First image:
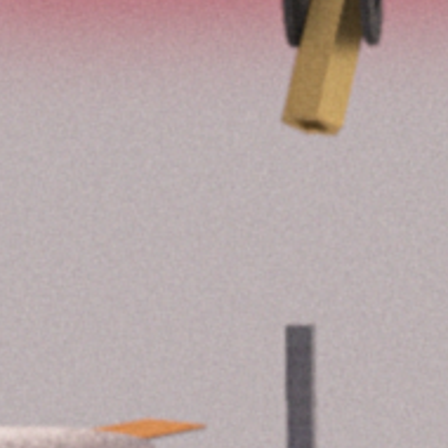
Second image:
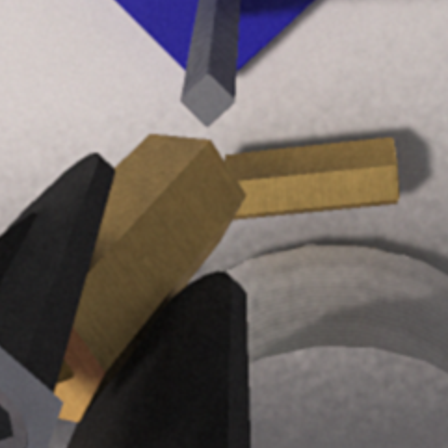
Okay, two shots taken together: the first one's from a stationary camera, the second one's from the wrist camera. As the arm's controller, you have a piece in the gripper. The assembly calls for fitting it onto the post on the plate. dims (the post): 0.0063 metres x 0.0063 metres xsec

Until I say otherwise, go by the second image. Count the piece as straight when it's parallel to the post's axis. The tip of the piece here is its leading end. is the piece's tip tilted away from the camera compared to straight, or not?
no
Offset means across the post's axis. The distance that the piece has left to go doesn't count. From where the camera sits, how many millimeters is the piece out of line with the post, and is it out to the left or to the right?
1.4 mm, to the left
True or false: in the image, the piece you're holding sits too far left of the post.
True
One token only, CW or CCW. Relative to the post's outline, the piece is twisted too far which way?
CW
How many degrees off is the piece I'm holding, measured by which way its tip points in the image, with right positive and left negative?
20°
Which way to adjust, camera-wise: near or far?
Far.
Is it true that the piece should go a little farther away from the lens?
Yes
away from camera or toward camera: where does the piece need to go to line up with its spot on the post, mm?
away from camera, 3.9 mm
